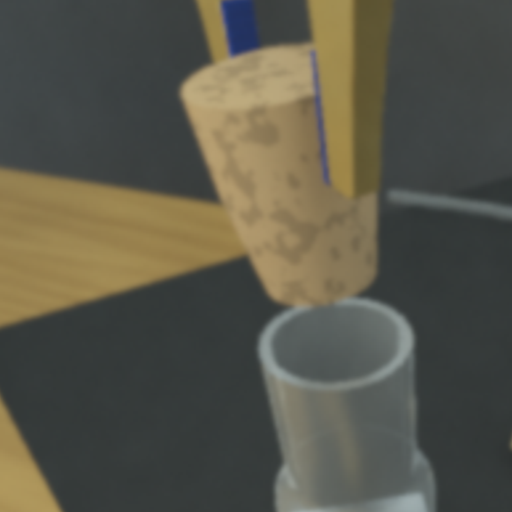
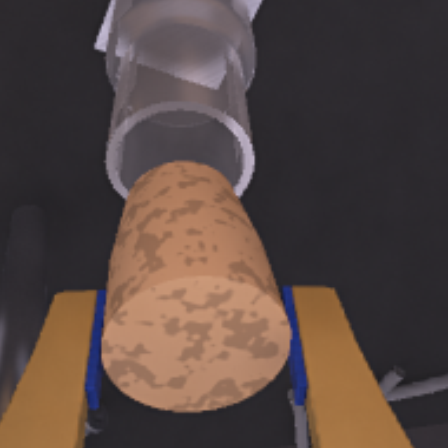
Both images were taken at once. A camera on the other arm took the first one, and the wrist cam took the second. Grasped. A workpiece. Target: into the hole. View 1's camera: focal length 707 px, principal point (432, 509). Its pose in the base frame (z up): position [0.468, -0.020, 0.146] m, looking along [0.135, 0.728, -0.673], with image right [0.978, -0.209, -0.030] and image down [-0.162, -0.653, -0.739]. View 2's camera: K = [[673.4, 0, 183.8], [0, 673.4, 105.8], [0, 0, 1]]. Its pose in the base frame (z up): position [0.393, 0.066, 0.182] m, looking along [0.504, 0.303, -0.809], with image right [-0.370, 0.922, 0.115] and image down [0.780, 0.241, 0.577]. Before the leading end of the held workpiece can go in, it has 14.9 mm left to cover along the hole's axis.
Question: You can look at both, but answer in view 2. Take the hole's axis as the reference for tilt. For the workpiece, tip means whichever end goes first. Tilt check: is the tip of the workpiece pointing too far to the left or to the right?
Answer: left
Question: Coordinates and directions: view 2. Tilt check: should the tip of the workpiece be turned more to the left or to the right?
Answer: right
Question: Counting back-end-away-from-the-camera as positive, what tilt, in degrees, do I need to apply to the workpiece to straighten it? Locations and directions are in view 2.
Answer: 4 degrees
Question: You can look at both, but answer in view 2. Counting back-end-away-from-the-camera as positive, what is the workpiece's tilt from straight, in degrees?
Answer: -4 degrees
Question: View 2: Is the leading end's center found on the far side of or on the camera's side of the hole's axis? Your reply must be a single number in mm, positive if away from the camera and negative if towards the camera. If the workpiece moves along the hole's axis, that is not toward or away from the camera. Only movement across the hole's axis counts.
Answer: -1
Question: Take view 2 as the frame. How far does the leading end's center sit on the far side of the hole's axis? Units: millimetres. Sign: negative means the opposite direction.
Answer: -1
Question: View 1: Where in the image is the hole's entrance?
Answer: (336, 340)
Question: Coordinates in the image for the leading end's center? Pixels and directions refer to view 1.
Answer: (321, 275)
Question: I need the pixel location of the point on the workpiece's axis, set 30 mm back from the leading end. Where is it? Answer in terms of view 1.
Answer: (278, 99)
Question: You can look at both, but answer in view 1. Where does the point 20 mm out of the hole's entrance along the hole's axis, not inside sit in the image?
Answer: (324, 248)
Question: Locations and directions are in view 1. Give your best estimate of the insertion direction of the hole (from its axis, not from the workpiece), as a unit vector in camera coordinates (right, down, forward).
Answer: [0.00, 0.65, 0.76]
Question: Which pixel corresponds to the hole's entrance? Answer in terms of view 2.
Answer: (179, 163)
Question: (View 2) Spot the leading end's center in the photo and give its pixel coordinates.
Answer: (181, 207)
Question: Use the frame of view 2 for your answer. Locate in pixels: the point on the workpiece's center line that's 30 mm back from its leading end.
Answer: (194, 329)
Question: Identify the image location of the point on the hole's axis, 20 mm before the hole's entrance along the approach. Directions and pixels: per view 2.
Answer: (179, 231)
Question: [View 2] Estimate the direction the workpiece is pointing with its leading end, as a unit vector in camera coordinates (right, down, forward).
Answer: [-0.07, -0.48, 0.87]
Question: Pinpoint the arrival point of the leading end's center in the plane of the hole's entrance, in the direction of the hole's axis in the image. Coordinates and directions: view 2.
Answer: (181, 159)
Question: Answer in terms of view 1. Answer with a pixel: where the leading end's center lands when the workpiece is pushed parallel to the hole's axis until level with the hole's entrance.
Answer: (330, 341)
